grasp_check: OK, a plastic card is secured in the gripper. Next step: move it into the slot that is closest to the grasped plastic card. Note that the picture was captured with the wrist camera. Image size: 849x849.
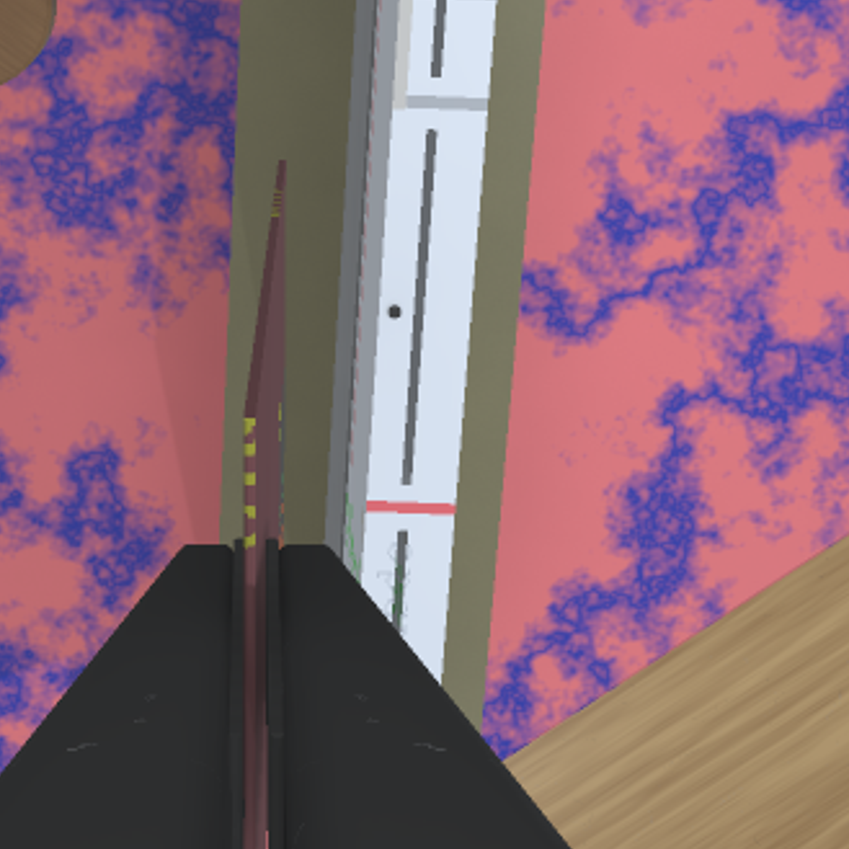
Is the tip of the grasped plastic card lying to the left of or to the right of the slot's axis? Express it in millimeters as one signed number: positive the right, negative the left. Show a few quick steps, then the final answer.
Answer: Tip at (281, 357), slot at (418, 312)
Gap along the axis ≈ 20.6 mm
Pushed straight in, it lands at (279, 308)
Its miss has a component of 136.3 px to the left
Scale that way ≈ 6.85 px/mm
Offset = 136.3 / 6.85 = 19.9 mm
=> -19.9

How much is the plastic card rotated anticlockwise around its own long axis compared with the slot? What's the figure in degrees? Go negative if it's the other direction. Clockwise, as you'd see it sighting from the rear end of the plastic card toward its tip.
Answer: +2

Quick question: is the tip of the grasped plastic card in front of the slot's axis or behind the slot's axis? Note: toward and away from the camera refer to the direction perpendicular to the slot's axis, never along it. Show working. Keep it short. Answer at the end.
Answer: Tip at (281, 357), slot at (418, 312)
Gap along the axis ≈ 20.6 mm
Pushed straight in, it lands at (279, 308)
Its miss has a component of 28.8 px toward the viewer
Scale that way ≈ 6.5 px/mm
Offset = 28.8 / 6.5 = 4.4 mm
=> in front

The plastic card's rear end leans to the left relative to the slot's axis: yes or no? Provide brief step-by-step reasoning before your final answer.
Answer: Tip at (281, 357)
50 mm back along its center line: (267, 530)
If it were straight, that would be at (289, 530)
The difference has a component of 21.3 px to the left
At about 9.92 px/mm, that's 21.3 / 9.92 = 2.1 mm
Its rear end leans asin(2.1 / 50) = 2° that way, so its tip points to the right
=> yes

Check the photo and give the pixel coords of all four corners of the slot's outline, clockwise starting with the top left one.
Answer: (426, 135), (436, 135), (411, 479), (401, 479)

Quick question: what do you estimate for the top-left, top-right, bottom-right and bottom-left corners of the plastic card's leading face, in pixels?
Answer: (278, 169), (285, 169), (284, 533), (277, 533)

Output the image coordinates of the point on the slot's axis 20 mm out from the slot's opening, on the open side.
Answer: (434, 360)

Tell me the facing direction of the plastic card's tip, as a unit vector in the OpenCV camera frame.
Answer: [0.05, -0.24, 0.97]

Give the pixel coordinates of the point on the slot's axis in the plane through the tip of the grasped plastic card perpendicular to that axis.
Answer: (434, 361)
